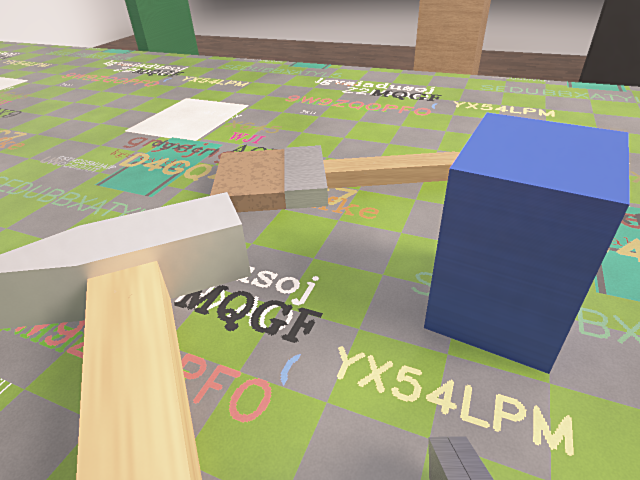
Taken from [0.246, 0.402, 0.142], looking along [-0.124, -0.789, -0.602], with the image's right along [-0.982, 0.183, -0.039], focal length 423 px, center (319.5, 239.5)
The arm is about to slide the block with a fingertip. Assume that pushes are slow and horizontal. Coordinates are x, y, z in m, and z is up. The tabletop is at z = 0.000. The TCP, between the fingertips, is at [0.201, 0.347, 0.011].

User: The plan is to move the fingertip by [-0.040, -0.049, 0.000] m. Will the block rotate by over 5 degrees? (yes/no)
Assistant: no

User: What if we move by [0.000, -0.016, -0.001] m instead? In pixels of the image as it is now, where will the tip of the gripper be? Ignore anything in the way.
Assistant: [426, 411]

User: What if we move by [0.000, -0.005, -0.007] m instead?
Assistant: [436, 450]
